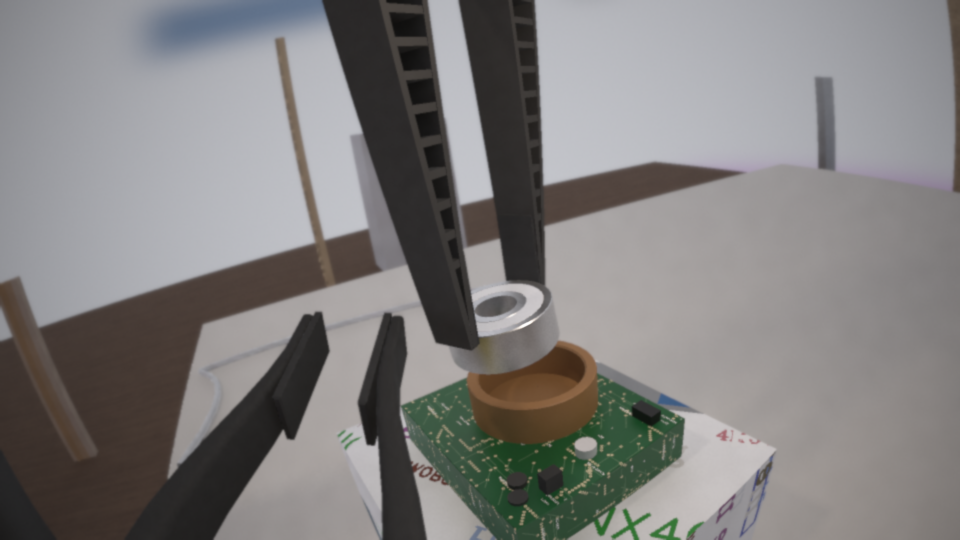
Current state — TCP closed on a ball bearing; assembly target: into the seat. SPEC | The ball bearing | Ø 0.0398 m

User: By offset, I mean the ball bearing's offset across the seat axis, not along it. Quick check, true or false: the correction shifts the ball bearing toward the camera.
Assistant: False
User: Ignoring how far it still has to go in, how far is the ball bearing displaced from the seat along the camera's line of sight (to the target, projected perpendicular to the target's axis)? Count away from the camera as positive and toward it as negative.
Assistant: -2 mm
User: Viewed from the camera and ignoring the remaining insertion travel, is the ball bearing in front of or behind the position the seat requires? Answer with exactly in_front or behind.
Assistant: in_front
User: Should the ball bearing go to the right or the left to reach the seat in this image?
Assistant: The right
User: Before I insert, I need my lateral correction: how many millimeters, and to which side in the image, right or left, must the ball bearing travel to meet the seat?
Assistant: 8 mm, right
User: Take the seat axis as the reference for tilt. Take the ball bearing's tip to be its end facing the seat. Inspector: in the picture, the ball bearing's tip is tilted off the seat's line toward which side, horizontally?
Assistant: Right
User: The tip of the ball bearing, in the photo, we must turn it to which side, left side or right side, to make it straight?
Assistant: left
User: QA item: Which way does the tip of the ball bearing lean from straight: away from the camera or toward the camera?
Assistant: The tip leans 3° away from the camera.
